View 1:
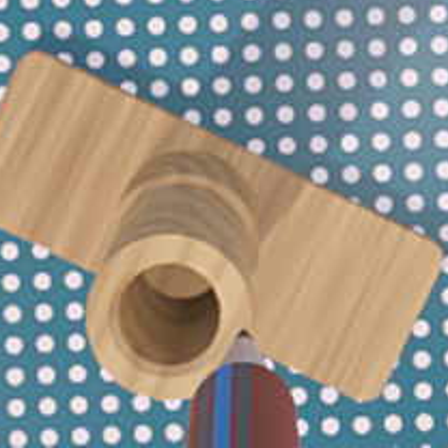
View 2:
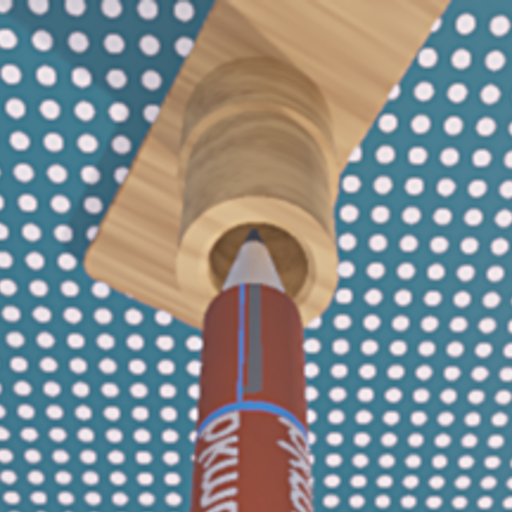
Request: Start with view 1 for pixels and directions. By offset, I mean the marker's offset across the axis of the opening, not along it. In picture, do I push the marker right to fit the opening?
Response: No

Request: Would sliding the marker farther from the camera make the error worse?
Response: No

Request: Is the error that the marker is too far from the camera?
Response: No

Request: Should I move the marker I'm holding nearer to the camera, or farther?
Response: I should move it farther.
